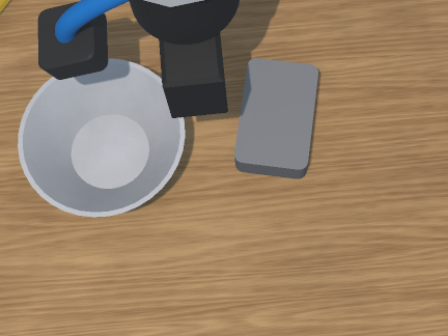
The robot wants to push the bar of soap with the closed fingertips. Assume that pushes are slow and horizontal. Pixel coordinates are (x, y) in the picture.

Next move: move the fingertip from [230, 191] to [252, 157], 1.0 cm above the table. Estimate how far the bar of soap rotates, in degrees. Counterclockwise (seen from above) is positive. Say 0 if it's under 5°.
0
